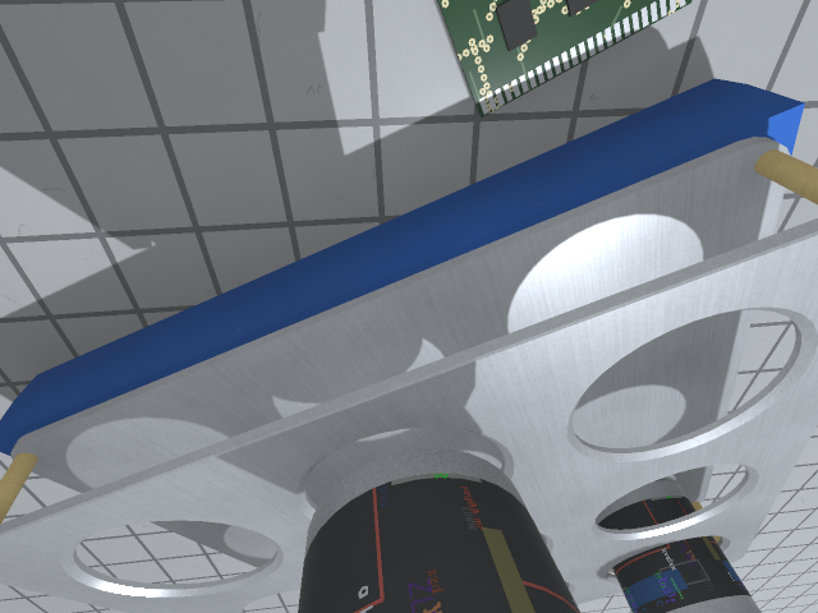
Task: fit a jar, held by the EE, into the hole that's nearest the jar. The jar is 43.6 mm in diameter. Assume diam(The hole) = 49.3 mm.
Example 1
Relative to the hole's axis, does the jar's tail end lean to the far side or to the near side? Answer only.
Near side
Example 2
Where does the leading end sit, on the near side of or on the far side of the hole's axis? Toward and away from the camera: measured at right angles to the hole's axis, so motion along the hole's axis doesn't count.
Near side
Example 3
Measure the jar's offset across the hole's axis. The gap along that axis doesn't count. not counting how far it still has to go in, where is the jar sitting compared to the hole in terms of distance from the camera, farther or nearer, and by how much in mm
nearer, 10.9 mm
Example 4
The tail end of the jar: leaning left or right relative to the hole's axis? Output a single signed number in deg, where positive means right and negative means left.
+2
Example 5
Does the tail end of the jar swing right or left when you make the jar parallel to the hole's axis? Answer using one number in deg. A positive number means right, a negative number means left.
-2
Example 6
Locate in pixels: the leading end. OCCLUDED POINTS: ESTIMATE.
(417, 531)
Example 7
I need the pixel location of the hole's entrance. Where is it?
(408, 489)
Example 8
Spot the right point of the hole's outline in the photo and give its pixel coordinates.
(506, 473)
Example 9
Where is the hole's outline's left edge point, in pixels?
(307, 506)
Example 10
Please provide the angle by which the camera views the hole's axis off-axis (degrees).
65
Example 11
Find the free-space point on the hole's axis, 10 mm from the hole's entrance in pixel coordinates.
(414, 532)
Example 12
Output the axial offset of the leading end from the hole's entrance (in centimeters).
1.39
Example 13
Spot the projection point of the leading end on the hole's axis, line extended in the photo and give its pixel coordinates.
(416, 551)
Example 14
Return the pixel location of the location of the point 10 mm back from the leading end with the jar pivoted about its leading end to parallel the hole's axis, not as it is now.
(425, 588)
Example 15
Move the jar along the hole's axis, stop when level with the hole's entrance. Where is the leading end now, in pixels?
(408, 467)
